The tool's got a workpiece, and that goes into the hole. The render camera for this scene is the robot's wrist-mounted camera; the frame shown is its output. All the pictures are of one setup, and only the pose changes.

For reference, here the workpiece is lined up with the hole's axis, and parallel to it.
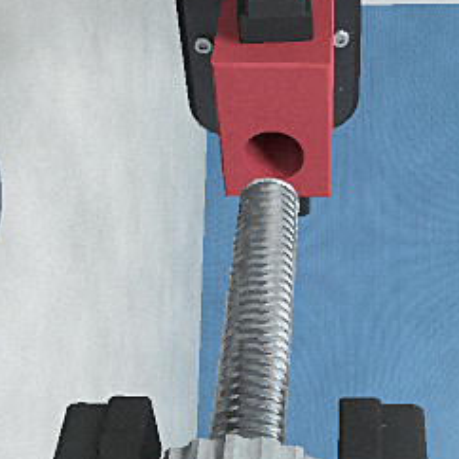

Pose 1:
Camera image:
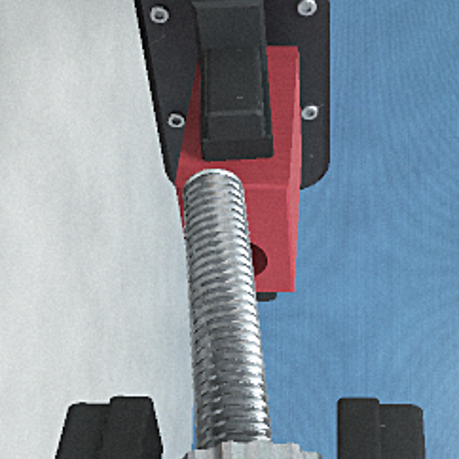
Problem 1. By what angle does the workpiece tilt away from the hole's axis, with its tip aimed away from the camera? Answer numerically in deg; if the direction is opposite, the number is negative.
+1.8

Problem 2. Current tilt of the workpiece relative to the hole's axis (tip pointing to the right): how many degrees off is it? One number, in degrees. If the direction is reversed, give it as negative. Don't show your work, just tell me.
-8.9

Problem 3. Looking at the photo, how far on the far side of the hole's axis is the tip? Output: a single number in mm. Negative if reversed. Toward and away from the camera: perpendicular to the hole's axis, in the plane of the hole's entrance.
-25.6

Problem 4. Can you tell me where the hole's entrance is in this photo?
[238, 259]

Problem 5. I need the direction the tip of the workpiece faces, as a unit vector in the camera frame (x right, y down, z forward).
[-0.16, -0.72, 0.68]

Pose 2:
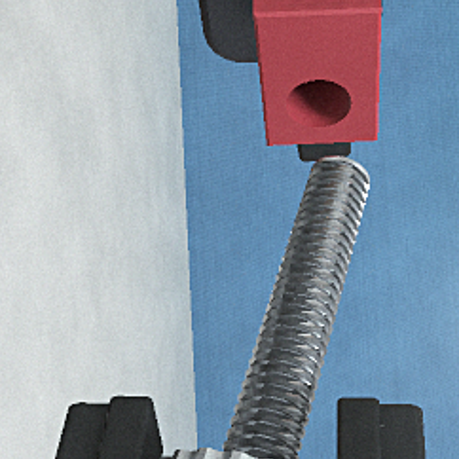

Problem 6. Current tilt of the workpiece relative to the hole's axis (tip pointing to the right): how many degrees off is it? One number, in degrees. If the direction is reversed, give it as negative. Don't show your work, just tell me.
+15.5

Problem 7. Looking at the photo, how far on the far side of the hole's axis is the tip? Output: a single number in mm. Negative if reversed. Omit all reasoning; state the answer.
+4.7

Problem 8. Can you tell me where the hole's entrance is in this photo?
[318, 104]

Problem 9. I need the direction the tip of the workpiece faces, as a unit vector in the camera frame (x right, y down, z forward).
[0.20, -0.76, 0.61]

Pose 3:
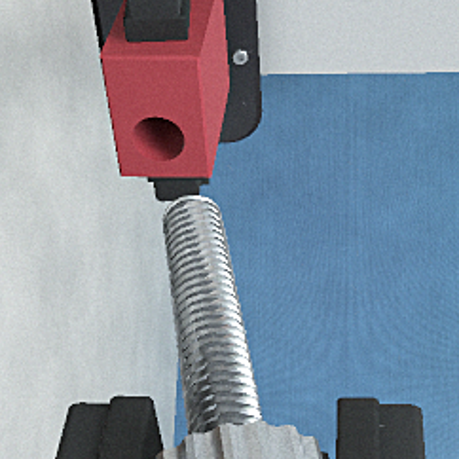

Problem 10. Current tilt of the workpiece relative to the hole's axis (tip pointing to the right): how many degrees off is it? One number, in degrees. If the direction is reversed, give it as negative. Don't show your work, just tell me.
-12.6

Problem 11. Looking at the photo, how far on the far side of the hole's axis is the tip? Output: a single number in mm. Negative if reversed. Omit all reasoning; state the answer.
-15.8

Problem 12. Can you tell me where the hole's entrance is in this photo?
[158, 139]

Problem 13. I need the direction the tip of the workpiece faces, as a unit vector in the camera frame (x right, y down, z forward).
[-0.23, -0.61, 0.76]

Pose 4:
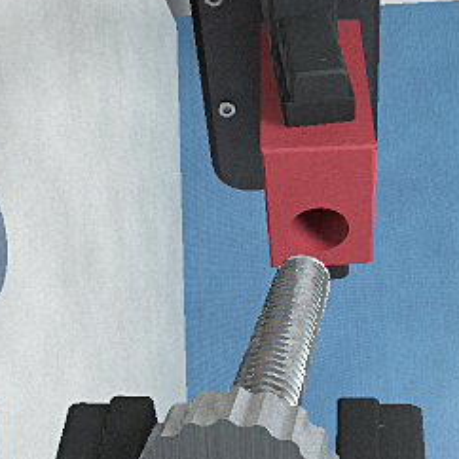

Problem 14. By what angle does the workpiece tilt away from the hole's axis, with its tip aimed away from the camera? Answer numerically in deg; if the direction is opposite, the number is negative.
+22.0

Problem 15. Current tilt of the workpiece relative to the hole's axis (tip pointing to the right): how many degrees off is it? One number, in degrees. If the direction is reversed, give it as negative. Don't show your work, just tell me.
+8.4

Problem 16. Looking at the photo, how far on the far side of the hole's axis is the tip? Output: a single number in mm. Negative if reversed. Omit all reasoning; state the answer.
+2.8

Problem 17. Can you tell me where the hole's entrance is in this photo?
[319, 229]

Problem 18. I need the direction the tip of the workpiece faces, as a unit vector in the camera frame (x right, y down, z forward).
[0.08, -0.37, 0.92]

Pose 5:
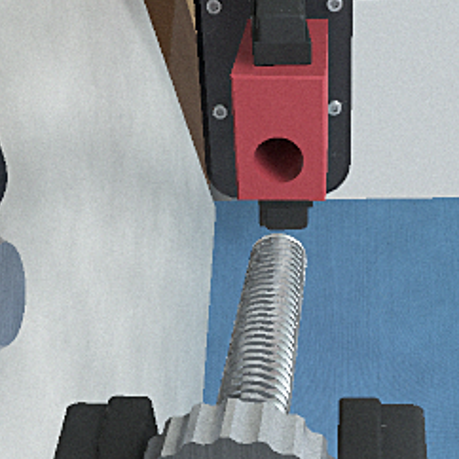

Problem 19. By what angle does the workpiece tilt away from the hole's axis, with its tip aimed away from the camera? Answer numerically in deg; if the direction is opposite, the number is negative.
+1.4

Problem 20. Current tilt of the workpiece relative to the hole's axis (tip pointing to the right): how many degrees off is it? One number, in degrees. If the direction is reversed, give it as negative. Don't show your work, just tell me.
+1.4

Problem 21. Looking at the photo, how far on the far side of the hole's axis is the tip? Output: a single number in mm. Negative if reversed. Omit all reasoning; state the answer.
-2.3

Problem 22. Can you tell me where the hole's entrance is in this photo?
[278, 160]

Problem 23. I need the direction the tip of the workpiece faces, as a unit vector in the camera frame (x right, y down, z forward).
[0.01, -0.46, 0.89]
